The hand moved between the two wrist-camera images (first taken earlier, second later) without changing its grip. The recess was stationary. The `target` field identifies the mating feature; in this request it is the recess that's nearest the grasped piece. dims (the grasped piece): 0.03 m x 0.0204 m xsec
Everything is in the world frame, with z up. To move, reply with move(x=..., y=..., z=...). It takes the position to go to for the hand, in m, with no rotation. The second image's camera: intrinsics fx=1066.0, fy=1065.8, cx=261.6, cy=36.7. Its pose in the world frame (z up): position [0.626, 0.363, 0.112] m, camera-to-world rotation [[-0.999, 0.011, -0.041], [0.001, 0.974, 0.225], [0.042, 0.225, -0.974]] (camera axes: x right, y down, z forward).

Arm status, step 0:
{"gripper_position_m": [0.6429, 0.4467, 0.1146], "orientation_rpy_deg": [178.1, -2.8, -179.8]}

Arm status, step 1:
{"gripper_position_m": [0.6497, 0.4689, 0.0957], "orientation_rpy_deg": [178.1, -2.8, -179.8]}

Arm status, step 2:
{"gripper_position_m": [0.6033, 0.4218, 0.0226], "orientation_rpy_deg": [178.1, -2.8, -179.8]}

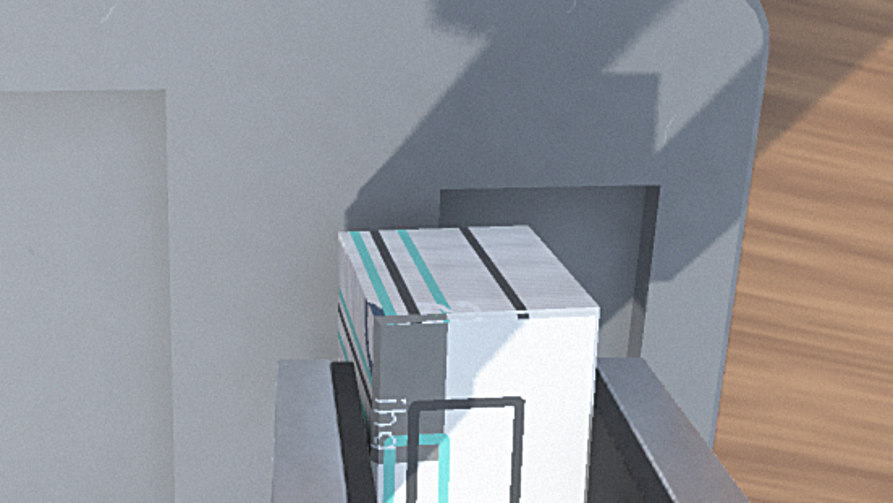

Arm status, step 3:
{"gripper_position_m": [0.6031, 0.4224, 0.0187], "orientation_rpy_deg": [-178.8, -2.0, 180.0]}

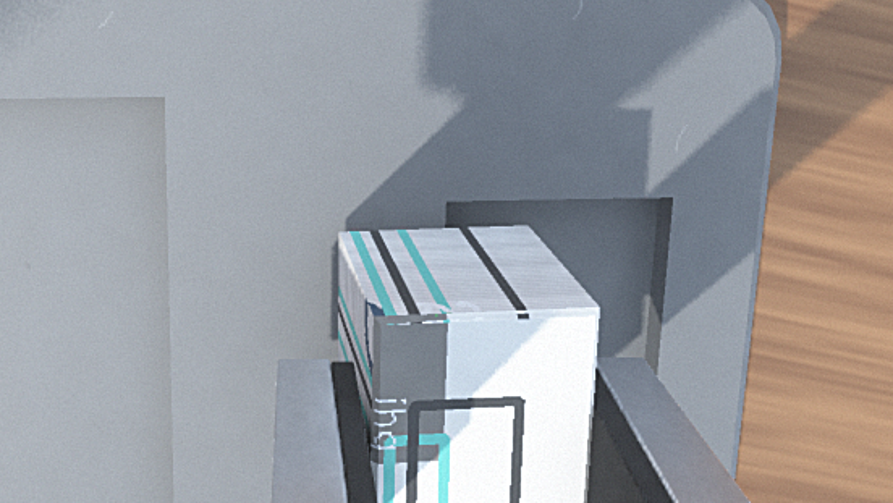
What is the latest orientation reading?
[-178.8, -2.0, 180.0]

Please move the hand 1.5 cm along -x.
move(x=0.5881, y=0.4224, z=0.0187)

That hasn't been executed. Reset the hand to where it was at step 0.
move(x=0.6429, y=0.4467, z=0.1146)
